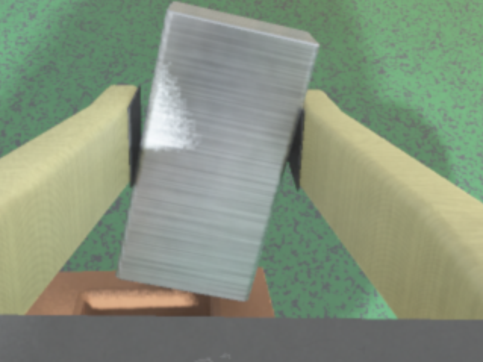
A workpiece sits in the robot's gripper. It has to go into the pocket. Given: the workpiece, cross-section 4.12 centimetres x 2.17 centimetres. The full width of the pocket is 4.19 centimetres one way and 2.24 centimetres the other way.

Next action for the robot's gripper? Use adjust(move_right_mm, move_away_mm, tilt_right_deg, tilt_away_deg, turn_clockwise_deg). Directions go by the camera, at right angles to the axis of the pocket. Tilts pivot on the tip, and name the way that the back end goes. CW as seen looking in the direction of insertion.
adjust(-11.5, -5.5, -11, 0, -4)
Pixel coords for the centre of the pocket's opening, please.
(147, 311)
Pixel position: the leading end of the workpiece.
(184, 271)
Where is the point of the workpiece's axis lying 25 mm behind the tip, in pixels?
(200, 201)
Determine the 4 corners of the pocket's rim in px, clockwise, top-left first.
(84, 291), (212, 288), (216, 333), (72, 339)
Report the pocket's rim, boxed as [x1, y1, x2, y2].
[72, 288, 216, 339]
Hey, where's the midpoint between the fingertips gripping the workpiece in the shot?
(216, 124)
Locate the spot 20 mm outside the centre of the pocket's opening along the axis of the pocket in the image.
(146, 256)
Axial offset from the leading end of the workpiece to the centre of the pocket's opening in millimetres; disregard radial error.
10.7 mm
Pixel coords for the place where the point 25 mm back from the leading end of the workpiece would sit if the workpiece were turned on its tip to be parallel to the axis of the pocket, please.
(184, 200)
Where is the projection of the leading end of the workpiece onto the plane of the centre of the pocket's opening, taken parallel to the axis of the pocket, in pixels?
(183, 299)
